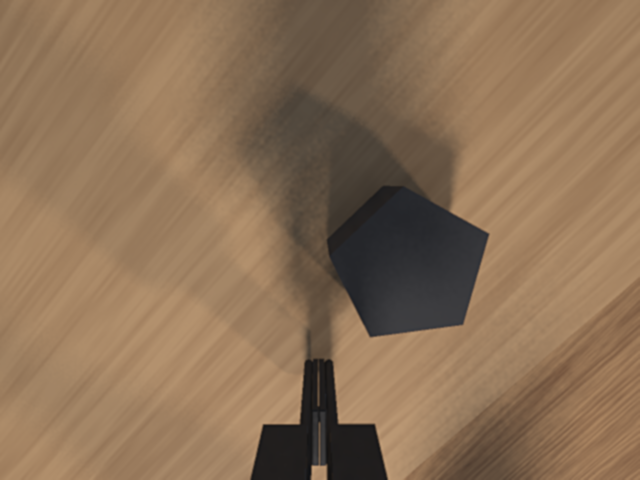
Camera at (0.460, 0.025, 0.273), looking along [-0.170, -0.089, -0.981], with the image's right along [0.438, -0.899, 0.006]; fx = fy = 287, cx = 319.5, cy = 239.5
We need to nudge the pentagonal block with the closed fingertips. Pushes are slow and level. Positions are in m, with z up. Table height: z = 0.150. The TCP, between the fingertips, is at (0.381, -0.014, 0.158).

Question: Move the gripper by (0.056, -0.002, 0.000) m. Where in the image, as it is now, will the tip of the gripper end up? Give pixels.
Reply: (381, 275)

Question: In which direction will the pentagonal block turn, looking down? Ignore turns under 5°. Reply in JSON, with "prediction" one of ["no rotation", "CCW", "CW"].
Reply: {"prediction": "no rotation"}

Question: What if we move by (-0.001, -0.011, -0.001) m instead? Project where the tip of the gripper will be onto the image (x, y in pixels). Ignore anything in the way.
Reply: (340, 390)

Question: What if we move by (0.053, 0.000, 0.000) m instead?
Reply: (373, 280)
